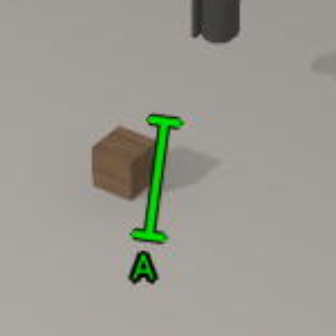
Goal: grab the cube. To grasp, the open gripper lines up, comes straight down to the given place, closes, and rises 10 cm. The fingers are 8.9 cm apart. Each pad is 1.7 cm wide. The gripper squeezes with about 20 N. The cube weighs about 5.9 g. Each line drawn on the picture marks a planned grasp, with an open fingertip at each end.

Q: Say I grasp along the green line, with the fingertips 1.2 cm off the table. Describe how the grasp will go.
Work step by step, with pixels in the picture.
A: Open fingertips: (148, 236) and (164, 121)
Way in: clear.
The fingers overlap it by 1.0 cm from their tips.
They meet a corner or a slope.
That's too steep for friction to hold.
Answer: It slips out as the fingers close.
